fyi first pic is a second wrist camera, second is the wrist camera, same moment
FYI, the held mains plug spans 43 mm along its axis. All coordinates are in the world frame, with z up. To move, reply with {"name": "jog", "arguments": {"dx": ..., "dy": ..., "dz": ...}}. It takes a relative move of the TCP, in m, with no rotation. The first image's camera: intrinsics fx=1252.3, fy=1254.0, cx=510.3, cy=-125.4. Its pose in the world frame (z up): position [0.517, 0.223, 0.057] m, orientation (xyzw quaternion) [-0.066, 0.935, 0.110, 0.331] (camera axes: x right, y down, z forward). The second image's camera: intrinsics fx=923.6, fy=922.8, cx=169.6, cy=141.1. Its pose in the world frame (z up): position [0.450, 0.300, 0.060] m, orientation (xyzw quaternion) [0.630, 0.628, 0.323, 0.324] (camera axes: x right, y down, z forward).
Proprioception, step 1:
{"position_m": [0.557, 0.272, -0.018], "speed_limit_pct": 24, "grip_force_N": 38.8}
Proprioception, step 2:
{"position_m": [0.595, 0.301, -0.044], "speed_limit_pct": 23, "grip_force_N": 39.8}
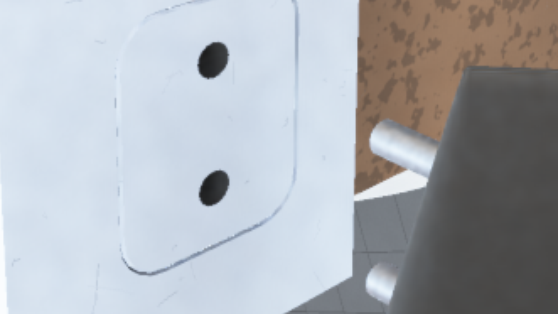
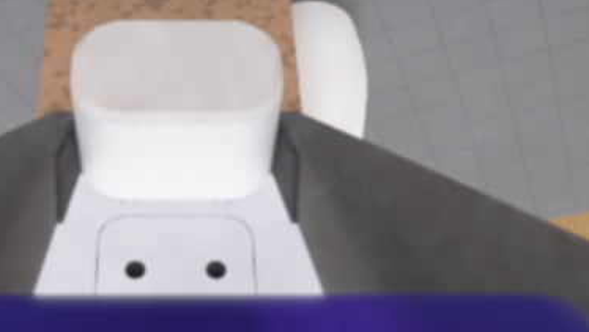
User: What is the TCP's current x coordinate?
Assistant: 0.595 m
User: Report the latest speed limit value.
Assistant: 23%
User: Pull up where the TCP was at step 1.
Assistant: [0.557, 0.272, -0.018]
